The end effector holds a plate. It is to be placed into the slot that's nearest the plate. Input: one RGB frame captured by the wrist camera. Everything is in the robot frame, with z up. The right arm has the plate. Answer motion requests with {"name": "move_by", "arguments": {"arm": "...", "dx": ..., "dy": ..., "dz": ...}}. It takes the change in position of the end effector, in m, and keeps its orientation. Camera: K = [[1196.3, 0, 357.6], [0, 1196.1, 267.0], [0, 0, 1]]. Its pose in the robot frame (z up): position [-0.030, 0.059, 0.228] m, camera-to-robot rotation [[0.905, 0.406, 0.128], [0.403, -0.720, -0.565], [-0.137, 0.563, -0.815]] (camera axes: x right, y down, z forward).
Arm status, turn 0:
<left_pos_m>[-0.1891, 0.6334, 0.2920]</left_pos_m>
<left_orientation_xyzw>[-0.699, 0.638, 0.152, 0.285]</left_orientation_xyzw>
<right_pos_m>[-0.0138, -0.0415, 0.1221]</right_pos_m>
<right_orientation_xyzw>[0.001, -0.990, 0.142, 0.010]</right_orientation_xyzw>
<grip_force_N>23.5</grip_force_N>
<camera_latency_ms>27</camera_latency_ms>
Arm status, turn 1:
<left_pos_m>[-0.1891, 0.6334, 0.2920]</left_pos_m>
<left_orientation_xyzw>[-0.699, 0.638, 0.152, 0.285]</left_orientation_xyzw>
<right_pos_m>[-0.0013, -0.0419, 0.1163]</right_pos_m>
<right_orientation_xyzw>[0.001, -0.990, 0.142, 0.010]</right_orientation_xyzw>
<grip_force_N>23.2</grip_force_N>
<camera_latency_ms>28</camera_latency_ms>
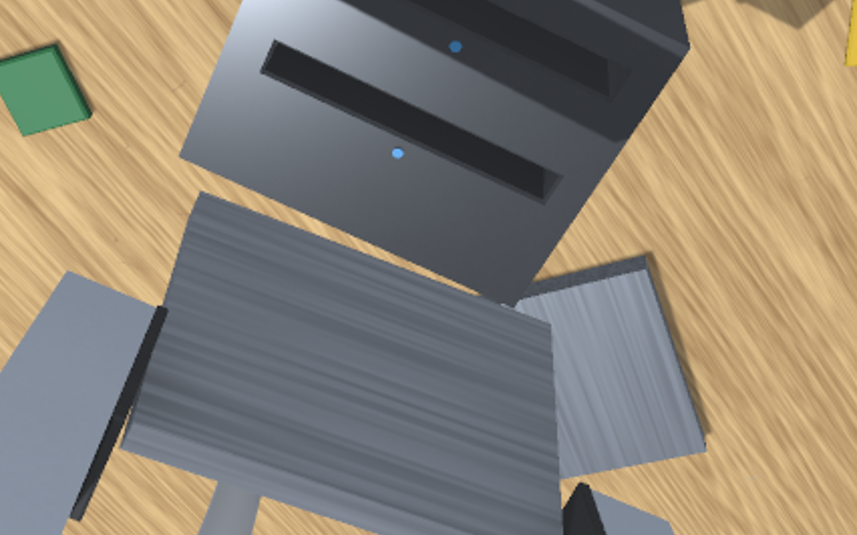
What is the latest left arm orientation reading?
[-0.699, 0.638, 0.152, 0.285]
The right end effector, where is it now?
[-0.0013, -0.0419, 0.1163]
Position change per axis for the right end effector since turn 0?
[0.0125, -0.0004, -0.0058]
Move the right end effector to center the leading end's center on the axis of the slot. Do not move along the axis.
{"name": "move_by", "arguments": {"arm": "right", "dx": 0.0012, "dy": -0.0001, "dz": 0.0000}}
